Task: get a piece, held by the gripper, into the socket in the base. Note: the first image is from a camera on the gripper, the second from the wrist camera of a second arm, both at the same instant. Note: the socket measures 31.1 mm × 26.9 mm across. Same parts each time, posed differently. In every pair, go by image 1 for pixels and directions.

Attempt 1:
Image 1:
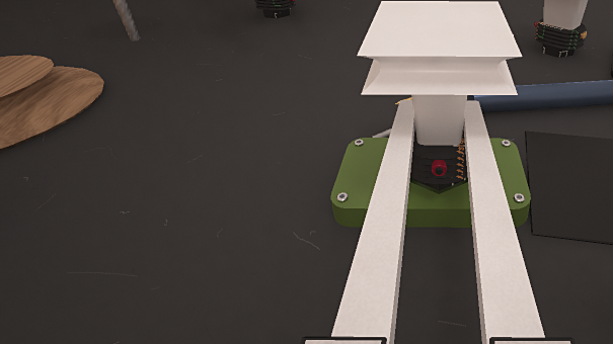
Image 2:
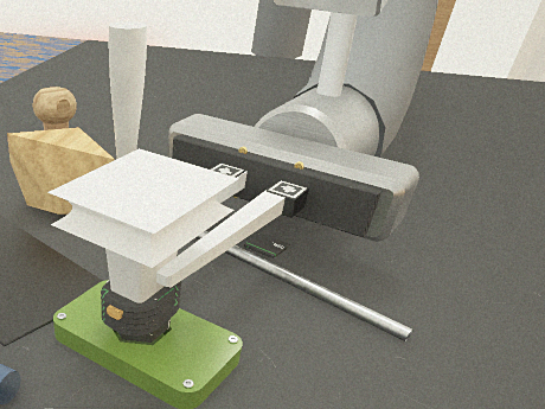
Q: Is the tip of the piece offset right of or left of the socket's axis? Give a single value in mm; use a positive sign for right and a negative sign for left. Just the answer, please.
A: 0
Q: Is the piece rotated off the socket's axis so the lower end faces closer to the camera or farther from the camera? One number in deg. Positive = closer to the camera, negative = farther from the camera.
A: 0
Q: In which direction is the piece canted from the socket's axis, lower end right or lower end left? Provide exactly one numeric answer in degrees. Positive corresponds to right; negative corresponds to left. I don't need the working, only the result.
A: 0
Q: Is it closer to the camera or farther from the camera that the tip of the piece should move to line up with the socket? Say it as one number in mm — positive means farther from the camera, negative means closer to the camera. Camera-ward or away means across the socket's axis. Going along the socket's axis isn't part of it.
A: 0
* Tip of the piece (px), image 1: (439, 169)
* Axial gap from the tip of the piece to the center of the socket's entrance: 0 mm

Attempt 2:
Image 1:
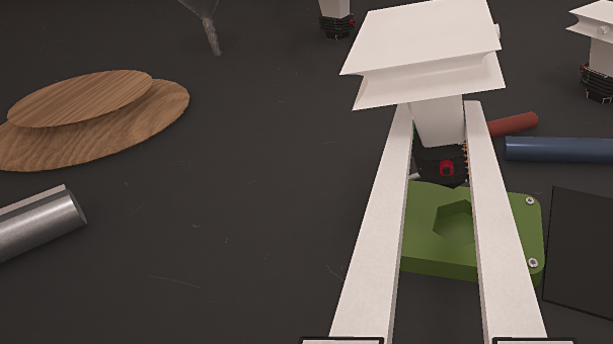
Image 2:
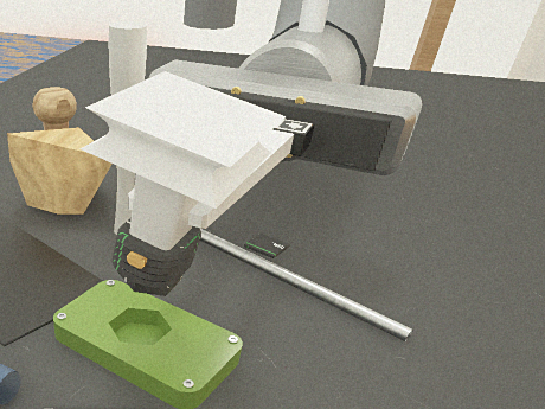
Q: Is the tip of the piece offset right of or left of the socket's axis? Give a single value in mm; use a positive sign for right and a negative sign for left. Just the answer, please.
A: -5
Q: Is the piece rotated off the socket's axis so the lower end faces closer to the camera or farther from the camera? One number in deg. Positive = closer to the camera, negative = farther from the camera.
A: -2
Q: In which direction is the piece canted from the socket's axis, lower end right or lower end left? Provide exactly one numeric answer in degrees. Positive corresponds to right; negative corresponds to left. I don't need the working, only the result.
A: 10
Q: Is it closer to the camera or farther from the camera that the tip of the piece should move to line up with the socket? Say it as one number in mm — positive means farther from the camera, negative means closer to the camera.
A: -3
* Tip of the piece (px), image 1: (452, 167)
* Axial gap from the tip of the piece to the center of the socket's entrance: 32 mm
